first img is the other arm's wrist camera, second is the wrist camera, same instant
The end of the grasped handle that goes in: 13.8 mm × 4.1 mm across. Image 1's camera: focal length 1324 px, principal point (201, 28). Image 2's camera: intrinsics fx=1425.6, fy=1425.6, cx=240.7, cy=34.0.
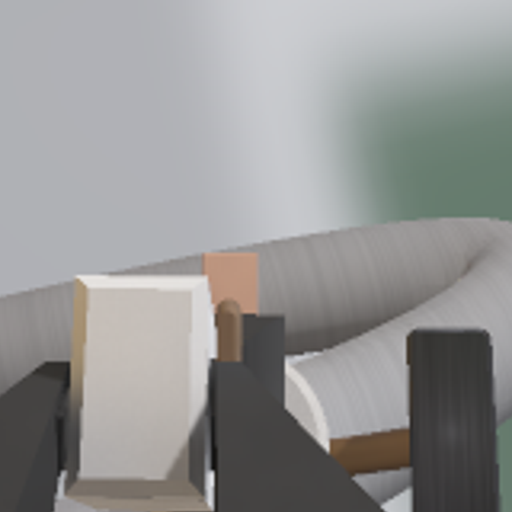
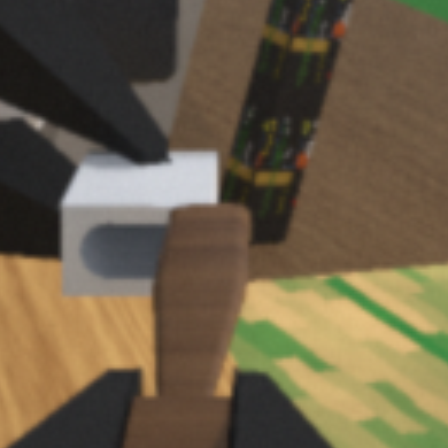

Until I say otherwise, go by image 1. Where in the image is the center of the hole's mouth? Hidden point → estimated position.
(158, 418)
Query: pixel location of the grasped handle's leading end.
(227, 337)
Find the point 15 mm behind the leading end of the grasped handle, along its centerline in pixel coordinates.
(228, 351)
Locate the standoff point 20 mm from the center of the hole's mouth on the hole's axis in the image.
(166, 431)
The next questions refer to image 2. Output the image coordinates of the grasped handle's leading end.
(210, 210)
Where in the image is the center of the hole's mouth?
(135, 251)
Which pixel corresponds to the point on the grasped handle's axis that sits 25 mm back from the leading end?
(203, 256)
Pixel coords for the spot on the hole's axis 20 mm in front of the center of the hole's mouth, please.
(124, 289)
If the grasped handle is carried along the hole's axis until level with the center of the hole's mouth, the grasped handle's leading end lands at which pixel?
(211, 197)
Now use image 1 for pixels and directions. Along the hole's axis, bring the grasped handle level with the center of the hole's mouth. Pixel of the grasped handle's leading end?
(226, 328)
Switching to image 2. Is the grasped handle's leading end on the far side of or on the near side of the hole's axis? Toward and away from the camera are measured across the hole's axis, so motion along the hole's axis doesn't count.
Near side
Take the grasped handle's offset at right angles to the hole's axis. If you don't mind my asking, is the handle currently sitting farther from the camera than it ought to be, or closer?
closer
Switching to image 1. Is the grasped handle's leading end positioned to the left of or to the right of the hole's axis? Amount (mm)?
Right, 10.4 mm
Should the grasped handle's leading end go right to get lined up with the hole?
No
